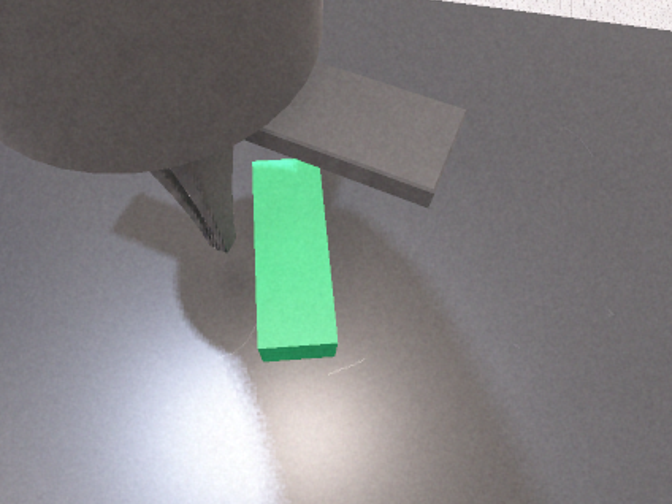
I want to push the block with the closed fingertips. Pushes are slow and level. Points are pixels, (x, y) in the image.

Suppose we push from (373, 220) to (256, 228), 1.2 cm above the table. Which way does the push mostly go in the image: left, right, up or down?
left

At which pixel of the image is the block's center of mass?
(292, 255)

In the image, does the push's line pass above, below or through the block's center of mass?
Above it

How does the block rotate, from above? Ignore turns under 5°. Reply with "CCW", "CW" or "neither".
CCW
